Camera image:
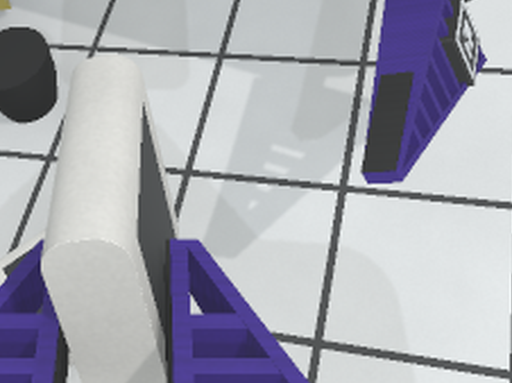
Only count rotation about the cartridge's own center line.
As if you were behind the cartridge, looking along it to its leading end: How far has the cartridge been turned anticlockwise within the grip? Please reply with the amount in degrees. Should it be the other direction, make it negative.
11
